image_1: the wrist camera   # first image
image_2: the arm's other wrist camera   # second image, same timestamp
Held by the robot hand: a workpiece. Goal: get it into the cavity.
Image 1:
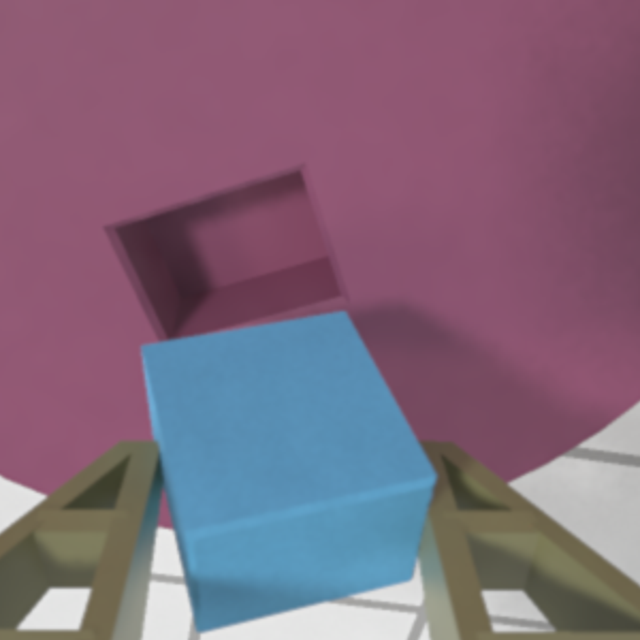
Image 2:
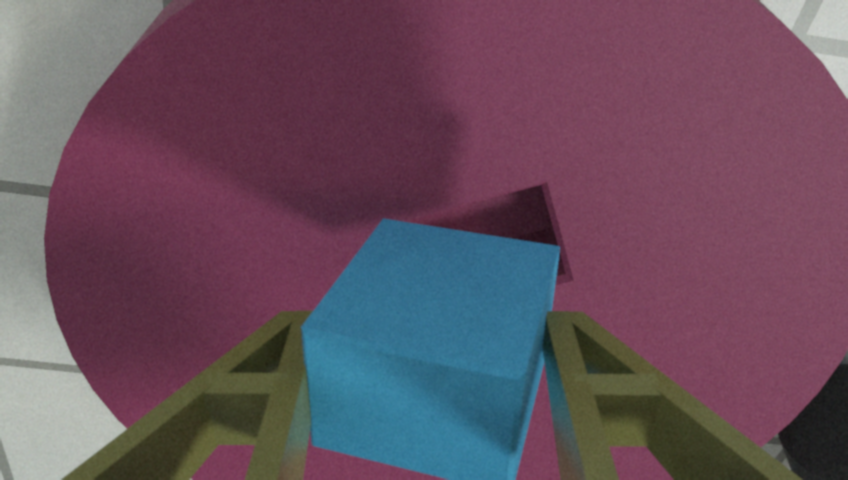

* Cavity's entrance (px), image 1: (230, 266)
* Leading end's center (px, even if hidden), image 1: (245, 379)
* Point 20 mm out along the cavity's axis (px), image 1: (216, 353)
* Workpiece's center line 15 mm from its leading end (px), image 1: (281, 476)
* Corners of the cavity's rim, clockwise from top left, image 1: (112, 231), (300, 172), (342, 299), (168, 347)
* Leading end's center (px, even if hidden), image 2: (467, 284)
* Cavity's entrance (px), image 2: (477, 255)
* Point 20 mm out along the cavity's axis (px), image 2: (486, 350)
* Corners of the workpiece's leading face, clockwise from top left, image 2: (389, 221), (555, 247), (543, 346), (390, 316)
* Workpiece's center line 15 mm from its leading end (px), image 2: (435, 353)
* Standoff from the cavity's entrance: 14.7 mm
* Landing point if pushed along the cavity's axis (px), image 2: (462, 218)
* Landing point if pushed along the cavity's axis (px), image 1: (251, 314)
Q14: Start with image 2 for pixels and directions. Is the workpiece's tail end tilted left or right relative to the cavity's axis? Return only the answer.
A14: Left
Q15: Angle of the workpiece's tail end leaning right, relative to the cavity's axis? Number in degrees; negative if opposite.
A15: -16
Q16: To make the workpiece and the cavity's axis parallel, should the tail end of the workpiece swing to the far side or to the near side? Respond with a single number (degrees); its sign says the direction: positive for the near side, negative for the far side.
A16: -10
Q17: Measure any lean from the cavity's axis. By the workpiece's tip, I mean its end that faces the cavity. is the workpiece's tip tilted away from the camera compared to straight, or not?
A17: yes
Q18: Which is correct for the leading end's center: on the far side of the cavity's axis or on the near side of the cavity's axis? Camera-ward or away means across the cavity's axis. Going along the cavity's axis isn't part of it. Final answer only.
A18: Near side
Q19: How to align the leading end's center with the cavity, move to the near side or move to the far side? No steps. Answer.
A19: Far side
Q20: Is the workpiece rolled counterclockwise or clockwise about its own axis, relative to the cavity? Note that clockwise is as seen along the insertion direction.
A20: Clockwise
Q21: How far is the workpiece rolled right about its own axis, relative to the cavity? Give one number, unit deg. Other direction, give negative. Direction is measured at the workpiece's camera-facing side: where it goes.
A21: 18
